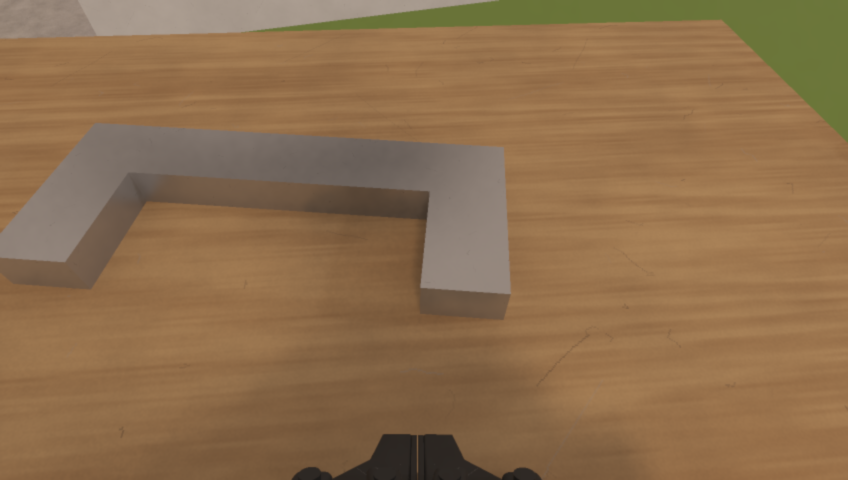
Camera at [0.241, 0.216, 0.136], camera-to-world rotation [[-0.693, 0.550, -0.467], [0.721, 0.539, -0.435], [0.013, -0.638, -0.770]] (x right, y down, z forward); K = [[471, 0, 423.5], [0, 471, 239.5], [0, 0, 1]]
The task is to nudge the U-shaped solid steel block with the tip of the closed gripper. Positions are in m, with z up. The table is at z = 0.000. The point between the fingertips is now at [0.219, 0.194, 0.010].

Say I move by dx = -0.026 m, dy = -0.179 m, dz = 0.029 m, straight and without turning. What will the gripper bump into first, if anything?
Nothing

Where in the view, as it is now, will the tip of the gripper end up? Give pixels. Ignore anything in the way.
[137, 53]
